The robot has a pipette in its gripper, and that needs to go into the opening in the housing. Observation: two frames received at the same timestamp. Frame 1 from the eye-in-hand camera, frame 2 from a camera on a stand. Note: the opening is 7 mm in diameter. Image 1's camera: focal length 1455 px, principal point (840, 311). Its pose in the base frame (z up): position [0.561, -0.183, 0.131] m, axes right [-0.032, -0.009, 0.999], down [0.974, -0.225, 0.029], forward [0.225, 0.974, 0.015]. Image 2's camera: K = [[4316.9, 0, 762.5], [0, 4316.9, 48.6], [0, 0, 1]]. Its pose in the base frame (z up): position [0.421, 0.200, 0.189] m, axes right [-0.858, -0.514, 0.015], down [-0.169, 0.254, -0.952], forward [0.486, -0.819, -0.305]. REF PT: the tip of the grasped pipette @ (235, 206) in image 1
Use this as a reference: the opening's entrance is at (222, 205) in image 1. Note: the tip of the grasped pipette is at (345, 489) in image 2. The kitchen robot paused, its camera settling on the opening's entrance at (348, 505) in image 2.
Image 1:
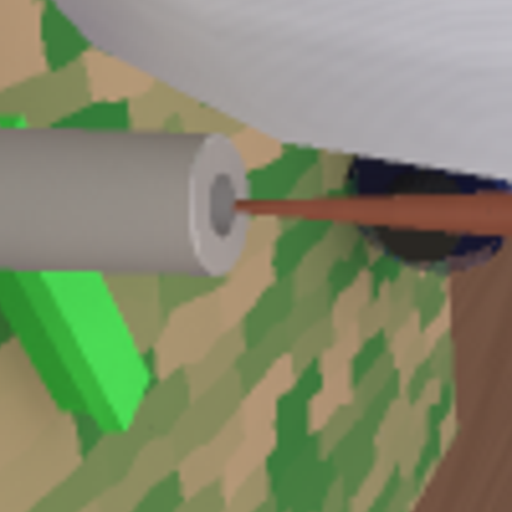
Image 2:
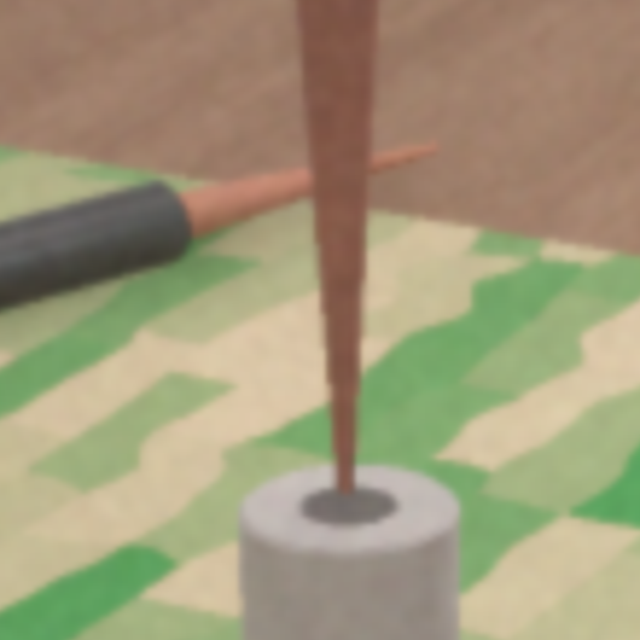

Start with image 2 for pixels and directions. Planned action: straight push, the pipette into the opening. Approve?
Yes. It's lined up and straight, so slide it straight in.
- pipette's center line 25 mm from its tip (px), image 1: (465, 213)
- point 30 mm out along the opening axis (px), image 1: (499, 213)
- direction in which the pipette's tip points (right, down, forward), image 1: [-1.00, -0.03, -0.02]
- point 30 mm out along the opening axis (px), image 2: (342, 100)
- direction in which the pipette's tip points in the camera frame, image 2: [-0.01, 0.95, 0.30]
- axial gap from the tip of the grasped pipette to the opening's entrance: 1 mm
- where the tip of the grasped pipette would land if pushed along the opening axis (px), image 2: (345, 506)
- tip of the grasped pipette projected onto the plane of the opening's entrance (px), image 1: (223, 206)
